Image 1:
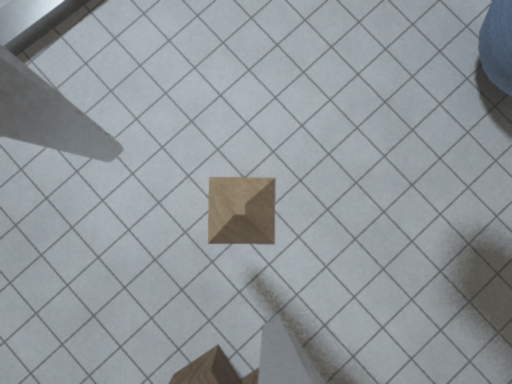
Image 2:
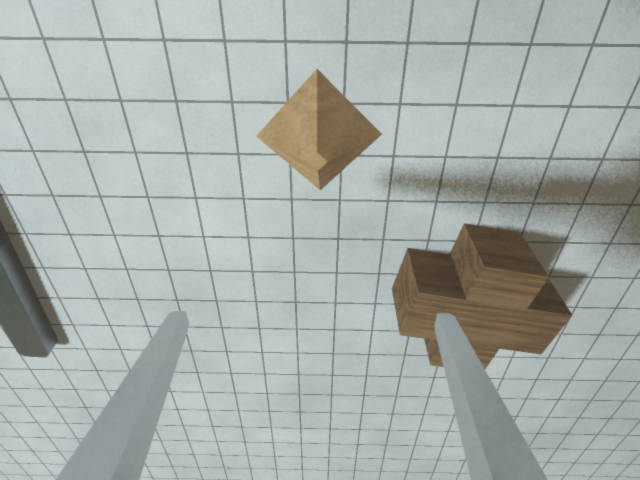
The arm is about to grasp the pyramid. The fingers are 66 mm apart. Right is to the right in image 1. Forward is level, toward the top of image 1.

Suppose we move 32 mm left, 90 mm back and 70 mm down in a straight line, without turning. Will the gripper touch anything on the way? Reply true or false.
true
